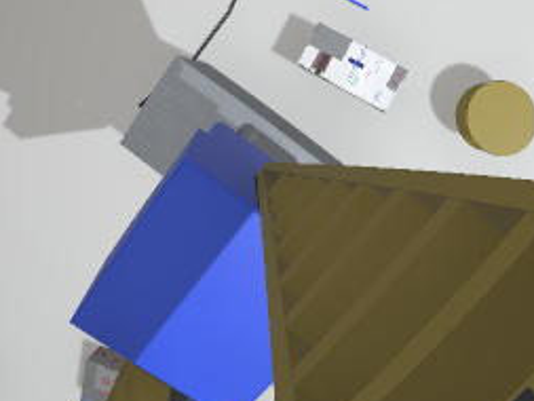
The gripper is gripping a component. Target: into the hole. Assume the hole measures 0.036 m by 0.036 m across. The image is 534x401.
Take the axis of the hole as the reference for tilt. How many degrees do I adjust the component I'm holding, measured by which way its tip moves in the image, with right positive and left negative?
13°
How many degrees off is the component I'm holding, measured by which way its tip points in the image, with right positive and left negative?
-13°
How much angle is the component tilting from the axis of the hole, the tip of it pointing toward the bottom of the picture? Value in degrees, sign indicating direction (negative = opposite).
-6
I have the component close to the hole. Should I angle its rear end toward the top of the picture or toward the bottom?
Top
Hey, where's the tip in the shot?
(225, 170)
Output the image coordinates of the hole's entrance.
(251, 167)
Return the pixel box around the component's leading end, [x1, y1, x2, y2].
[174, 118, 278, 219]
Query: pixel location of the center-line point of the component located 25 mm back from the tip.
(224, 183)
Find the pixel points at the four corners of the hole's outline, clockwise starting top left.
(244, 120), (299, 161), (259, 214), (206, 173)
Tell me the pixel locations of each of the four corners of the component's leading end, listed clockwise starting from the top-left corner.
(217, 118), (278, 163), (233, 219), (174, 177)
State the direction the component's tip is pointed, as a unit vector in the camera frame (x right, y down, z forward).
[0.01, -0.39, 0.92]
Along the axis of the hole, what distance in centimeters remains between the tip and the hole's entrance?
Unclear from nearly end-on: roughly 1.90 to 4.90 cm. A side view would help.
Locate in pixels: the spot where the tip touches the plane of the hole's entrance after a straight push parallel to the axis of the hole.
(240, 163)
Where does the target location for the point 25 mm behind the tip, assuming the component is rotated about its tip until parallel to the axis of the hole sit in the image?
(211, 176)
